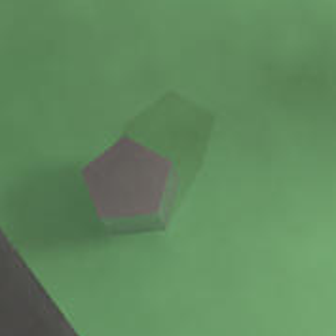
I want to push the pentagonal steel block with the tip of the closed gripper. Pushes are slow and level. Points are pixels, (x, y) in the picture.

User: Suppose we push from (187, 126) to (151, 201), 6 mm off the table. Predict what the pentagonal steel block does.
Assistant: It slides, and turns clockwise by about 40° (seen from above).
